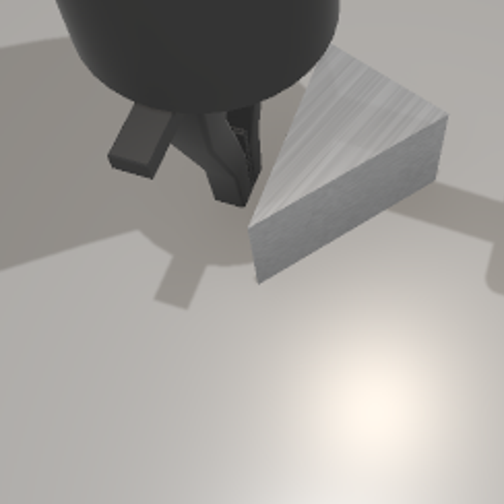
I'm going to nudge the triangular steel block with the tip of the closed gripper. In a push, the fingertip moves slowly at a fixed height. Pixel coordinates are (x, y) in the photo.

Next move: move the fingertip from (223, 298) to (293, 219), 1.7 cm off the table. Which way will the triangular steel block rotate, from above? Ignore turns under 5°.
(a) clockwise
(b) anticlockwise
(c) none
c
